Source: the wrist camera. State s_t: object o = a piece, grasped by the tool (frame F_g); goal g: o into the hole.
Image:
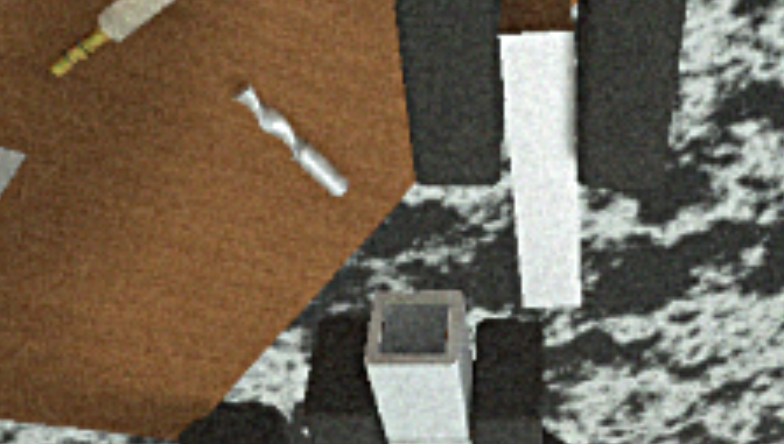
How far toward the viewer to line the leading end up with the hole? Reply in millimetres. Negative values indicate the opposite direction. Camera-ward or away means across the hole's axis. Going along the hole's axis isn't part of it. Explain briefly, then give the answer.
Leading end at [550, 284], hole at [414, 327]
Gap along the axis ≈ 0.3 mm
Pushed straight in, it lands at [550, 286]
Its miss has a component of 21.5 px away from the viewer
Scale that way ≈ 6.14 px/mm
Offset = 21.5 / 6.14 = 3.5 mm
Final answer: +3.5
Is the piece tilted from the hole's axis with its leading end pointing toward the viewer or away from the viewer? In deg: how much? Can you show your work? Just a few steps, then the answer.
Leading end at [550, 284]
30 mm back along its center line: [540, 109]
If it were straight, that would be at [540, 109]
The difference has a component of 0.0 px toward the viewer
At about 6.13 px/mm, that's 0.0 / 6.13 = 0.0 mm
Its rear end leans asin(0.0 / 30) = 0° that way
Final answer: 0 degrees
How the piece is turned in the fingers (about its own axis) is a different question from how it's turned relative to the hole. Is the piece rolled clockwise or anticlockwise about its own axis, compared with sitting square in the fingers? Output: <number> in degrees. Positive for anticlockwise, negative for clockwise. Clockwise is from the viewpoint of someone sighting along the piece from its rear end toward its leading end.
+3
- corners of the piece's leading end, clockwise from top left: [522, 265], [576, 261], [580, 305], [523, 308]
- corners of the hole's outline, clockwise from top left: [386, 301], [449, 300], [444, 353], [378, 354]
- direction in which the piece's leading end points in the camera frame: [0.05, 0.68, 0.73]
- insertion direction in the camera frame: [0.05, 0.68, 0.73]
